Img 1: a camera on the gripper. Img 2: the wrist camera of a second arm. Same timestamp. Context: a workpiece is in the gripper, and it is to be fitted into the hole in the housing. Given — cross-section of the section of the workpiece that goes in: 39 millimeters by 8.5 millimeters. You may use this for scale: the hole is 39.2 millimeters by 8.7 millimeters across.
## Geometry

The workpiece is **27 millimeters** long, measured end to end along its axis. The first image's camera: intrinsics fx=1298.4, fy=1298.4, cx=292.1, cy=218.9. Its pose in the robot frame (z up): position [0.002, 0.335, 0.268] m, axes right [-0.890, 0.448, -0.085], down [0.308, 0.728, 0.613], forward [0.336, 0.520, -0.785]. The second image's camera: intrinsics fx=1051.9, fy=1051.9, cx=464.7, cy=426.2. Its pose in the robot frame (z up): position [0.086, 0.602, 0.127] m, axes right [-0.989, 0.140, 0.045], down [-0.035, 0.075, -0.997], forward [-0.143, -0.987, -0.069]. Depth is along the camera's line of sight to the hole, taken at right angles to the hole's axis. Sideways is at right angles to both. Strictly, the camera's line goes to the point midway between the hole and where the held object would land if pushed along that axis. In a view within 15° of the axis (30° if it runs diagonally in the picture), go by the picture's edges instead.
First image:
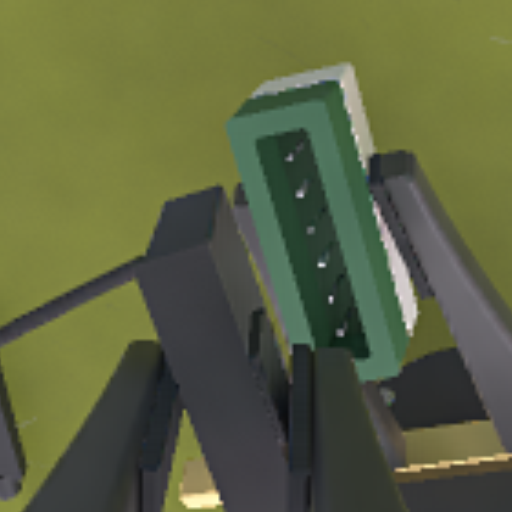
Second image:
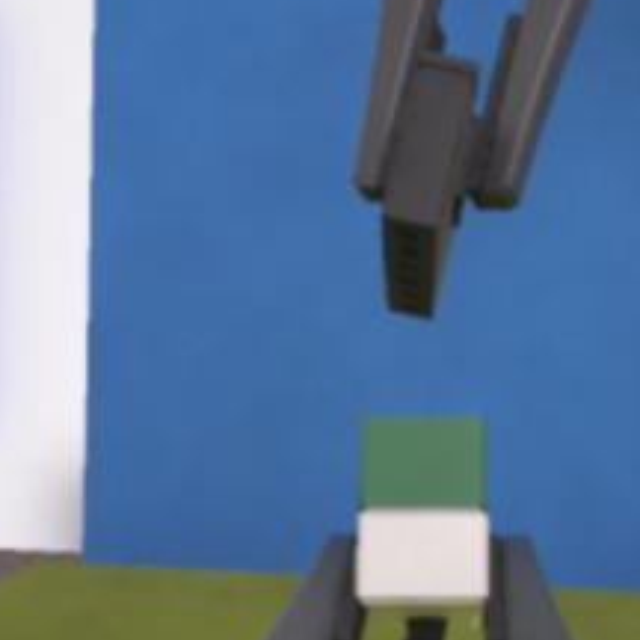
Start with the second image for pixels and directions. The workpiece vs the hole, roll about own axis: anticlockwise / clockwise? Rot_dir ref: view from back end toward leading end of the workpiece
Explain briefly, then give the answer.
Across its leading end, its midline runs from (383, 268) to (434, 280)
Matched to the hole, that would run from (383, 269) to (434, 280)
So it's rolled about 2° anticlockwise
Answer: Anticlockwise
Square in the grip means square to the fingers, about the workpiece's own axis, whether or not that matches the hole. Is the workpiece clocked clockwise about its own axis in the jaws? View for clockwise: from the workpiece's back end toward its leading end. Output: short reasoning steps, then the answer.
Across its leading end, its midline runs from (383, 268) to (434, 280)
Square in the fingers, that would run from (384, 272) to (433, 276)
So it's rolled about 20° anticlockwise
Answer: No
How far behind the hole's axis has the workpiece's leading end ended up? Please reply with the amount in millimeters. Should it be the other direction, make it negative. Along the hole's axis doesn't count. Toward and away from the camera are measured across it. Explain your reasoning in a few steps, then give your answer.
The second image: leading end at (409, 274), hole at (428, 456)
The first image: leading end at (239, 324), hole at (313, 250)
Let g be the gap along the axis, d the offset away from the second image's camera, and s the offset to the right in the second image
s ≈ -3.5 mm
In the second image it looks 29.1 mm out along the axis: 0.97 g - 0.22 d = 29.1
In the first image it looks -4.0 mm across the axis (right is positive): -0.7 d + 0.71 s = -4.0
Solving: g = 30.5 mm, d = 2.2 mm
Answer: 2.2
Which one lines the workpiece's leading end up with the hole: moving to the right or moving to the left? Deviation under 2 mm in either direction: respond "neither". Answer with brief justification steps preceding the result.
Leading end at (409, 274), hole at (428, 456)
Gap along the axis ≈ 30.3 mm
Pushed straight in, it lands at (405, 459)
Its miss has a component of 22.8 px to the left
Scale that way ≈ 6.59 px/mm
Offset = 22.8 / 6.59 = 3.5 mm
Answer: Right
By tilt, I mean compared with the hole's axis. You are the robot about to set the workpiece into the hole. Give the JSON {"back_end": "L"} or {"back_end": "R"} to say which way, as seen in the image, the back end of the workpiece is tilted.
{"back_end": "R"}
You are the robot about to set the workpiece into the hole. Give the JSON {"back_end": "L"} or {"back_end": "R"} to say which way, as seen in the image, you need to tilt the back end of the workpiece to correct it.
{"back_end": "L"}
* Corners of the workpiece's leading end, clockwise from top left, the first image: (161, 201), (222, 183), (313, 439), (255, 456)
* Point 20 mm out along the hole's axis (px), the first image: (285, 302)
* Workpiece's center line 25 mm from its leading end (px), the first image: (228, 404)
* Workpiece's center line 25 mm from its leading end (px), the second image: (443, 137)
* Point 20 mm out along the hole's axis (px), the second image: (430, 331)
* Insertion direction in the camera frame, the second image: [0.00, 0.97, -0.25]
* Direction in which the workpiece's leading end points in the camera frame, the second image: [-0.22, 0.94, -0.25]
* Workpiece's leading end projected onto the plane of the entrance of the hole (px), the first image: (289, 242)
